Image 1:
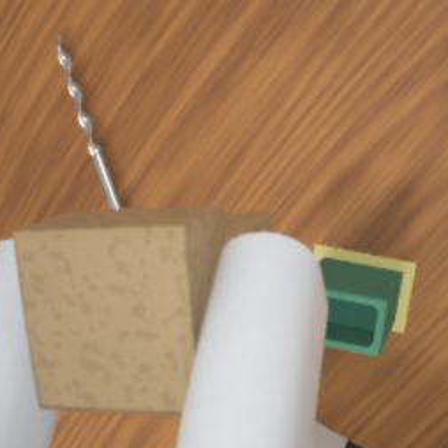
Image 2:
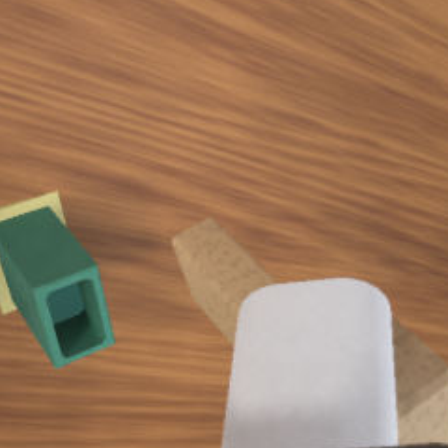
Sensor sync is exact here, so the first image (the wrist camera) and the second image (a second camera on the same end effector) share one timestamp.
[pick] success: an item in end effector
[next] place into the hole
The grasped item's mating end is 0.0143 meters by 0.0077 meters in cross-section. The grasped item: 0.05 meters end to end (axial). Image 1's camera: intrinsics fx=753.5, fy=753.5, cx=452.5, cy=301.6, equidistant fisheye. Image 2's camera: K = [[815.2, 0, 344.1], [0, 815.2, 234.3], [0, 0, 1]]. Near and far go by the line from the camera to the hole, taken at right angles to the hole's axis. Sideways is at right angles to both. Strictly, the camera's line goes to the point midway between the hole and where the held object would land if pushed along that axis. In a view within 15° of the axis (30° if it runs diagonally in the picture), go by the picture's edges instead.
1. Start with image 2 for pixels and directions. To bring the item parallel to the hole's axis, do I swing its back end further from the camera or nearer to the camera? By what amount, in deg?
nearer, 2°

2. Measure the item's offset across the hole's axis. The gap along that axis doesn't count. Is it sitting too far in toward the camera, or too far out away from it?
Too far in toward the camera

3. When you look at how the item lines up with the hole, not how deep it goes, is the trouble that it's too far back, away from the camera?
No

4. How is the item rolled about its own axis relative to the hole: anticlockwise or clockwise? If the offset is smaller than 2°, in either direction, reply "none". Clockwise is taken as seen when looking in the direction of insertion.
anticlockwise

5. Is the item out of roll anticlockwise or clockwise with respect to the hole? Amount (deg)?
anticlockwise, 11°
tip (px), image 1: [232, 235]
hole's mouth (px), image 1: [337, 320]
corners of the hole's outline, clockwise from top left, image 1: [302, 291], [379, 306], [372, 348], [296, 333]
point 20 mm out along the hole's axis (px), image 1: [313, 353]
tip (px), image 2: [203, 260]
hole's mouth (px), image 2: [77, 318]
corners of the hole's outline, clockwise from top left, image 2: [44, 294], [91, 276], [107, 341], [63, 360]
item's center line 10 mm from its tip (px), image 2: [234, 293]
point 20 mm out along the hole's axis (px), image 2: [123, 382]
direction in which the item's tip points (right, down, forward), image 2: [-0.58, -0.48, 0.65]
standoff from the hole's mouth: 20 mm
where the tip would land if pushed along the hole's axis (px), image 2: [151, 209]
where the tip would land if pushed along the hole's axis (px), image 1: [266, 218]

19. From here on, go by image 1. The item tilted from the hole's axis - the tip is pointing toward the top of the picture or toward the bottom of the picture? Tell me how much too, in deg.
up, 1°

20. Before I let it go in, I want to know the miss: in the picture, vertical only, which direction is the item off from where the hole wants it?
Up

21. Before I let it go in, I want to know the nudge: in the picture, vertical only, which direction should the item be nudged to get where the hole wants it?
Down
